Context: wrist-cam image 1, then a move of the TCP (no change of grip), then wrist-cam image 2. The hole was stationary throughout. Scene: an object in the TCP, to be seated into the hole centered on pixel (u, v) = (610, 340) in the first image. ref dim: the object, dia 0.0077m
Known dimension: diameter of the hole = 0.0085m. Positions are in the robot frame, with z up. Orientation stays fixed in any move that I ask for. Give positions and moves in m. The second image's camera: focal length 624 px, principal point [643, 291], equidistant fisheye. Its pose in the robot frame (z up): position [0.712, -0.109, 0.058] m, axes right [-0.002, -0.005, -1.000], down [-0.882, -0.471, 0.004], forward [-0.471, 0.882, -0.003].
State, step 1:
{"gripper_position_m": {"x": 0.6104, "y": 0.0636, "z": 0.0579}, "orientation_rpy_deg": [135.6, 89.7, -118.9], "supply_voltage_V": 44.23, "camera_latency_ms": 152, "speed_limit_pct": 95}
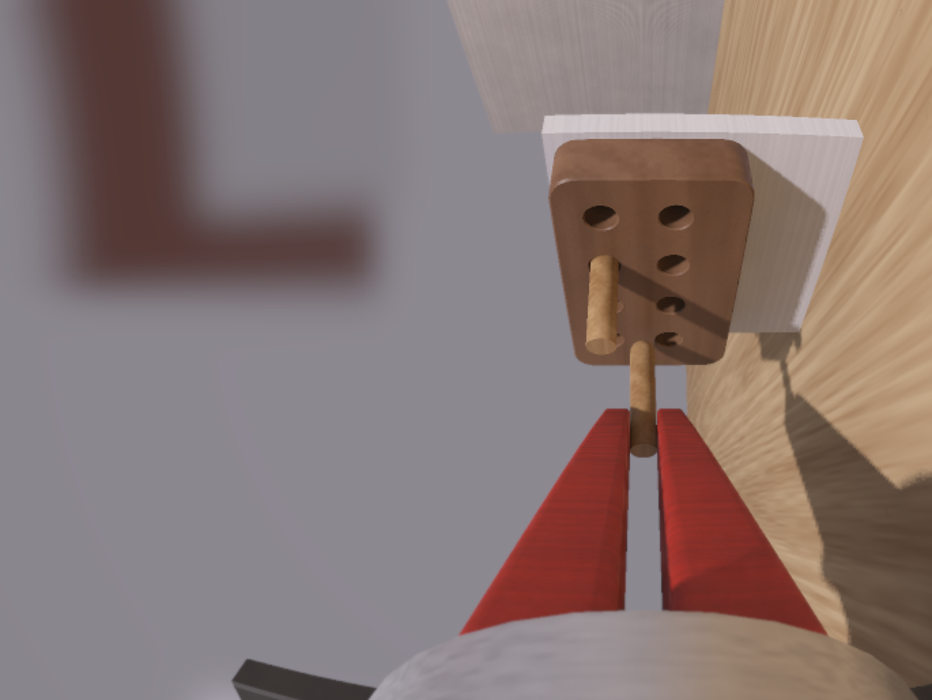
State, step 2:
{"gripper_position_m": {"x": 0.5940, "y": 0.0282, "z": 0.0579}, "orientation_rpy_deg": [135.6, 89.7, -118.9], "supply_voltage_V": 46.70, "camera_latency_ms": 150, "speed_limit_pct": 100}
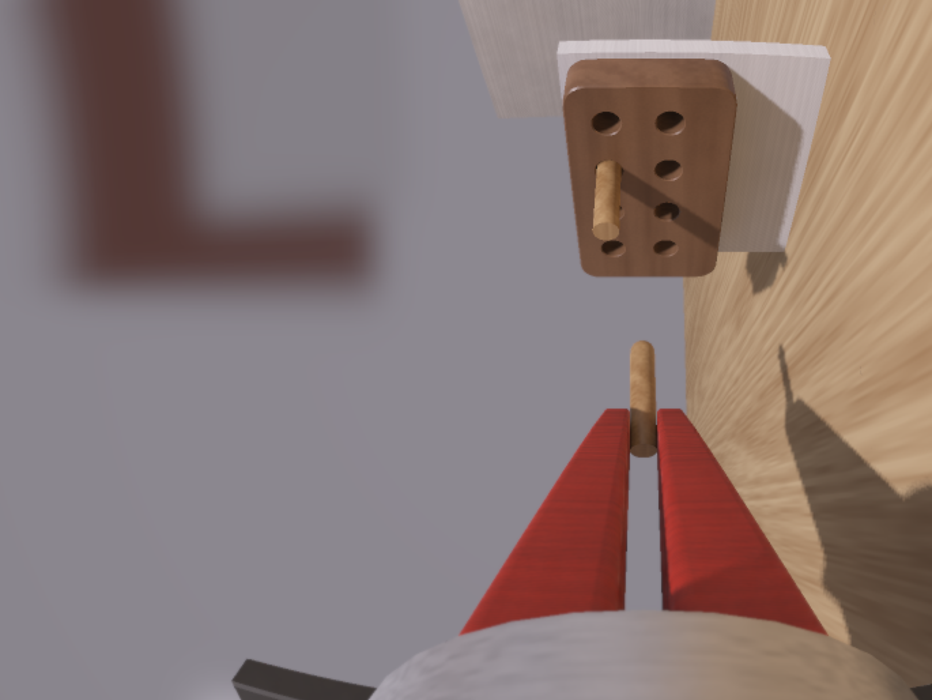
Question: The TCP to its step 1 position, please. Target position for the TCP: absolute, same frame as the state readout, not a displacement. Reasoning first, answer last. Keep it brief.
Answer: Now at {"x": 0.5940, "y": 0.0282, "z": 0.0579}
Move by {"x": 0.0164, "y": 0.0354, "z": 0.0000}
x: 0.5940 + 0.0164 = 0.6104
y: 0.0282 + 0.0354 = 0.0636
z: 0.0579 + 0.0000 = 0.0579
Answer: {"x": 0.6104, "y": 0.0636, "z": 0.0579}
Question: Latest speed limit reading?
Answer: 100%
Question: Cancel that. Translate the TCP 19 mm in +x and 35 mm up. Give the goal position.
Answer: {"x": 0.6130, "y": 0.0282, "z": 0.0929}
